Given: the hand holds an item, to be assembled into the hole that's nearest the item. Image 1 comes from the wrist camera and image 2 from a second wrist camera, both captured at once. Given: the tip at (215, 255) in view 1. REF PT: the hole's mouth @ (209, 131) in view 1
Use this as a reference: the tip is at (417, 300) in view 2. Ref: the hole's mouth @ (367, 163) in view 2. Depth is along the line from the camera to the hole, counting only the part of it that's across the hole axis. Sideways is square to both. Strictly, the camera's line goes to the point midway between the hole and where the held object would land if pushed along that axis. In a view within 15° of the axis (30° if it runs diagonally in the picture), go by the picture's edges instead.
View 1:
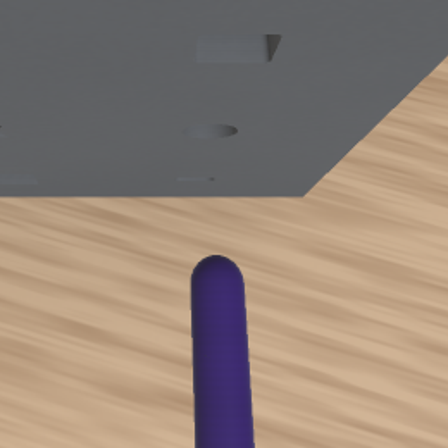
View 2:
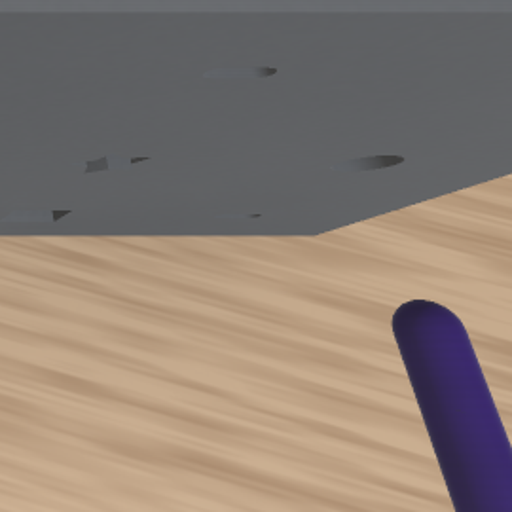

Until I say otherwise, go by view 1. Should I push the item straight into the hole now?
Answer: Yes. It's lined up and straight, so push it straight in.
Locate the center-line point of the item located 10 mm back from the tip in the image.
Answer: (221, 378)
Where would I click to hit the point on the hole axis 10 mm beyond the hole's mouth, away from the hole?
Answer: (214, 235)
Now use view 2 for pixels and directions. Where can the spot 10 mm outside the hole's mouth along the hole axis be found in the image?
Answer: (409, 278)
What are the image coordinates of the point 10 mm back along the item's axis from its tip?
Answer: (466, 435)
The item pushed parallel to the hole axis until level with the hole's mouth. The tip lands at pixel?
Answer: (367, 163)
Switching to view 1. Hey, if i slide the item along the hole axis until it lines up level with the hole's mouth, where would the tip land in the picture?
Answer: (209, 131)
